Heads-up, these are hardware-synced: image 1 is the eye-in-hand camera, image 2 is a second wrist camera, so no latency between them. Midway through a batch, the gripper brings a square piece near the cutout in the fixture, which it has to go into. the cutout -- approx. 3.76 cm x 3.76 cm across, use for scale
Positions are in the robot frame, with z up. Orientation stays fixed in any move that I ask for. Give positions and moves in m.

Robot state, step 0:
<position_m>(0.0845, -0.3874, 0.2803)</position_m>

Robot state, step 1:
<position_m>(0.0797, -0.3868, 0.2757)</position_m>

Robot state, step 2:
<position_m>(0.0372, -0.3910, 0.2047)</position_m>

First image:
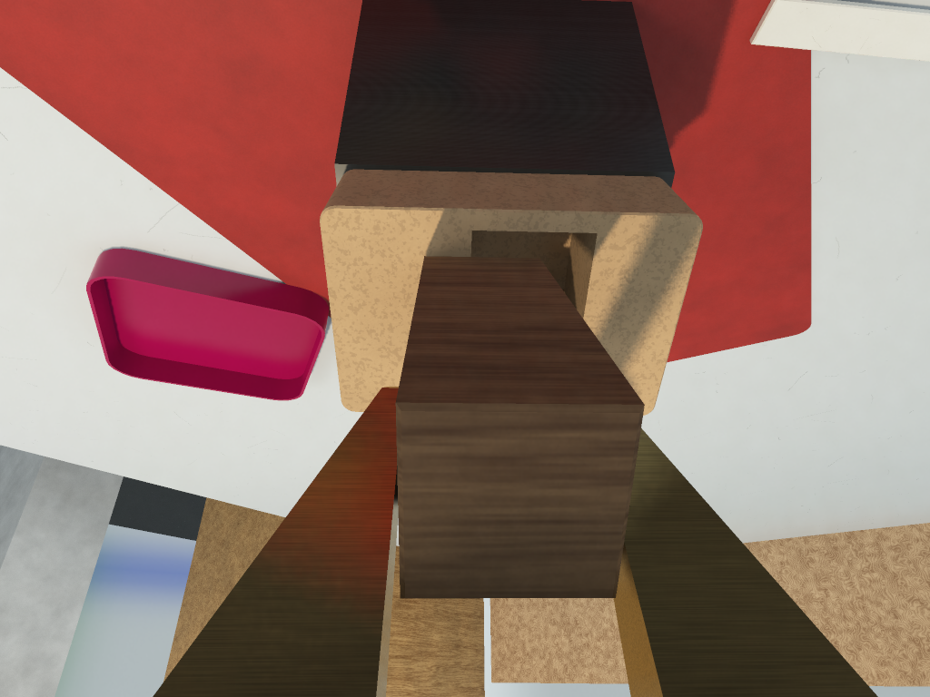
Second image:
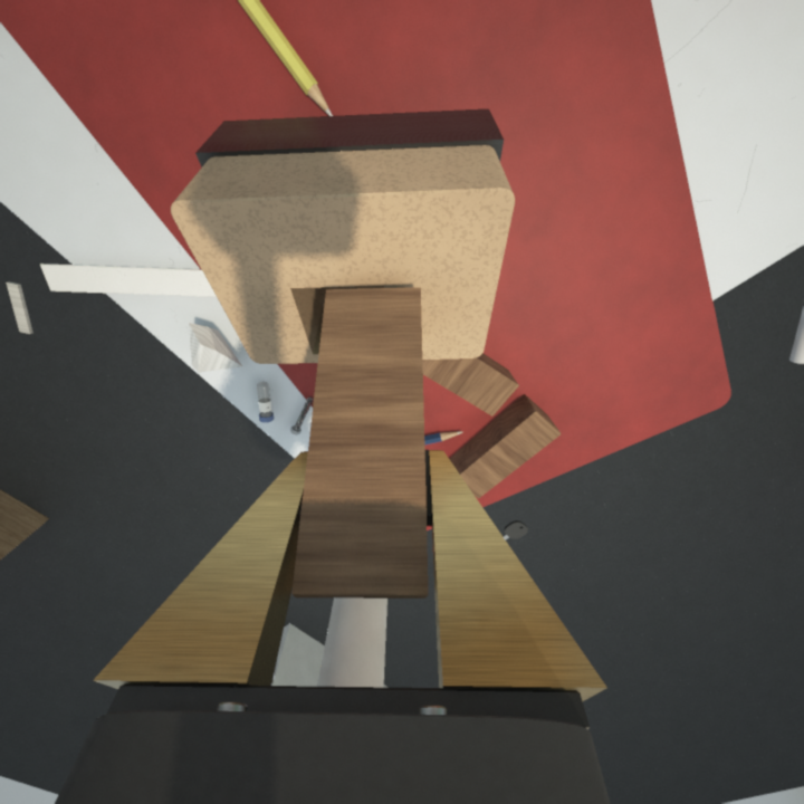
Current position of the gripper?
(0.0372, -0.3910, 0.2047)
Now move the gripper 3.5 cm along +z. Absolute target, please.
(0.0372, -0.3910, 0.2397)
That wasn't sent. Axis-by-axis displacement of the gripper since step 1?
(-0.0425, -0.0042, -0.0710)
